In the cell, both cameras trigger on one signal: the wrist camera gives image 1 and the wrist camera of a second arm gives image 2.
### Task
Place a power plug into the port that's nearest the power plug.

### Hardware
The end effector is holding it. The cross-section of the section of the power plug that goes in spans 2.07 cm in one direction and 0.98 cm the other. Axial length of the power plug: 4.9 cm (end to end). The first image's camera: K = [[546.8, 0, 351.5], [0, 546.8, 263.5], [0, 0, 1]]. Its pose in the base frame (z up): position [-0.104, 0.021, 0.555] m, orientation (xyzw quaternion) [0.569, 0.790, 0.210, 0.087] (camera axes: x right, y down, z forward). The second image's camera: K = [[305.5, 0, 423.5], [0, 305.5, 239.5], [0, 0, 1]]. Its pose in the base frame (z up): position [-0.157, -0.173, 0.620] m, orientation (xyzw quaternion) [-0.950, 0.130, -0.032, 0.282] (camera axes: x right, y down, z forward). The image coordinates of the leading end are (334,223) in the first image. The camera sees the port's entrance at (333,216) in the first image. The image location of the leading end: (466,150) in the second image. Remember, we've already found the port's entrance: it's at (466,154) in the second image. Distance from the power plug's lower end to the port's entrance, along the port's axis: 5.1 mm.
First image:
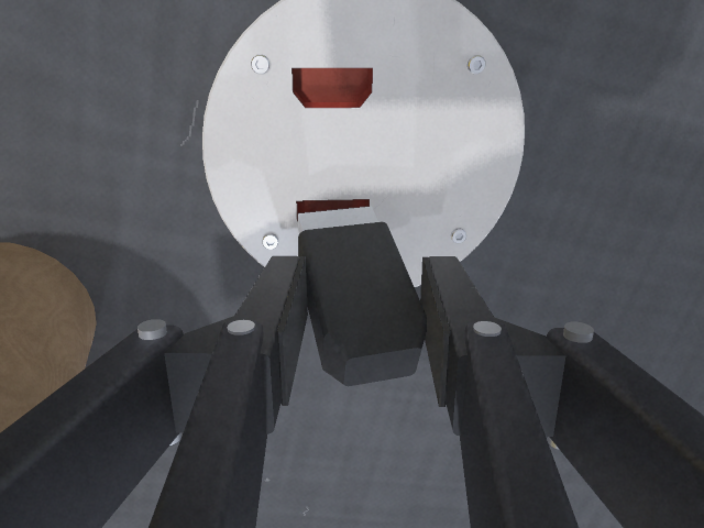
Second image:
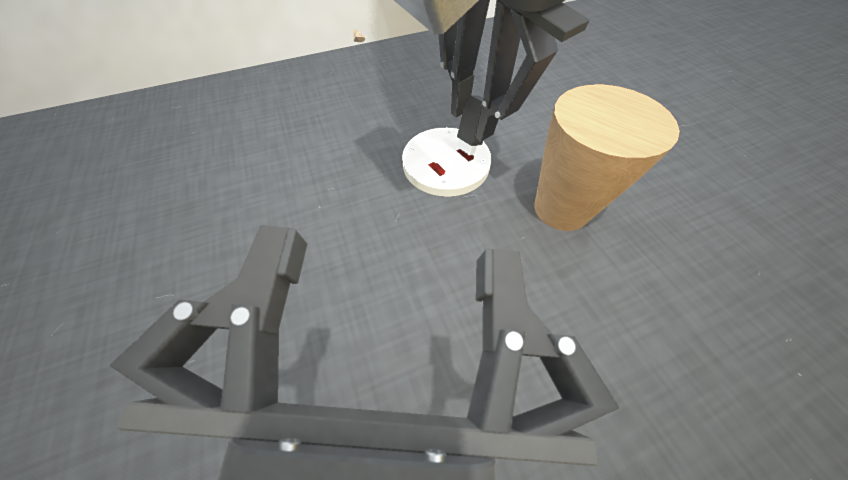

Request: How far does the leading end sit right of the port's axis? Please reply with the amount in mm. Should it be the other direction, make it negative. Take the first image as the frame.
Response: 0.0
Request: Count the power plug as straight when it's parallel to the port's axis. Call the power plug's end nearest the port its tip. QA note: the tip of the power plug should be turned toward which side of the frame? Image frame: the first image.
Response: Right
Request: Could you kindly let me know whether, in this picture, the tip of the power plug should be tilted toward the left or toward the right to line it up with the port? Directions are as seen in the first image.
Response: The tip should be tilted toward the right.
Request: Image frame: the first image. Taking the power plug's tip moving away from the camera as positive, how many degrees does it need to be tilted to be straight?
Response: 21°
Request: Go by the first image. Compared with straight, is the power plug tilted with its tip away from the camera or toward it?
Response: It's tilted with its tip toward the camera.
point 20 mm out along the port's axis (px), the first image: (338,244)
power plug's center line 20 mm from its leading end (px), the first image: (351,273)
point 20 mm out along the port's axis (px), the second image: (468,138)
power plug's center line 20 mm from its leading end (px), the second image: (472,130)
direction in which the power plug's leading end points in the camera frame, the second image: [-0.18, 0.77, 0.61]
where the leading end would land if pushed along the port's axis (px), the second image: (466,154)
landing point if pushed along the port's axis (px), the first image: (333,216)
